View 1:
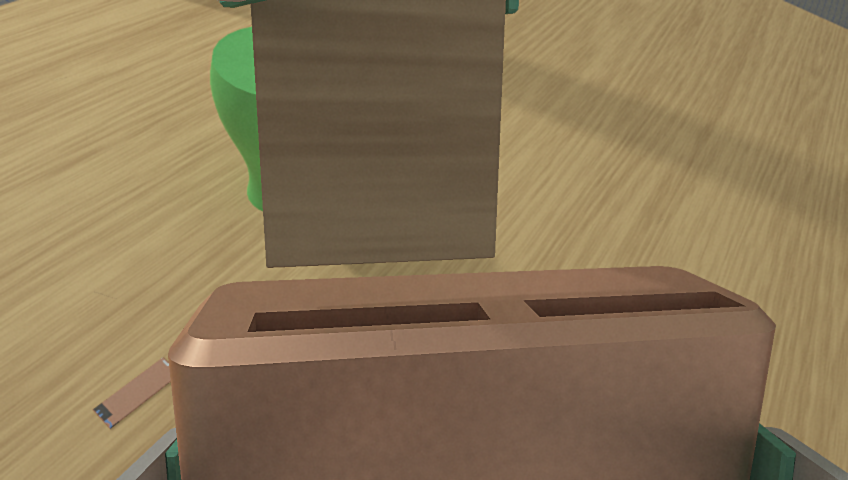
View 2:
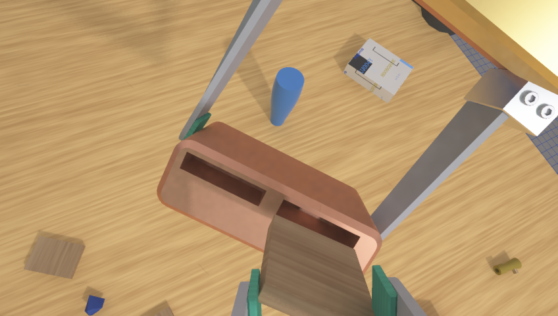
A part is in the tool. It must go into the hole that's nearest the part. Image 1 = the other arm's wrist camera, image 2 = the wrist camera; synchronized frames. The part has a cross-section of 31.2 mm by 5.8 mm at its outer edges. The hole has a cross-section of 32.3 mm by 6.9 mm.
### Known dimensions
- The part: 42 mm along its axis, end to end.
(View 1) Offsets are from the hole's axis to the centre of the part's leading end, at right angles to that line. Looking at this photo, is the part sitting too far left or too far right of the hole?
It's sitting too far right.

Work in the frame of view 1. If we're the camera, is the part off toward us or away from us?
away from us
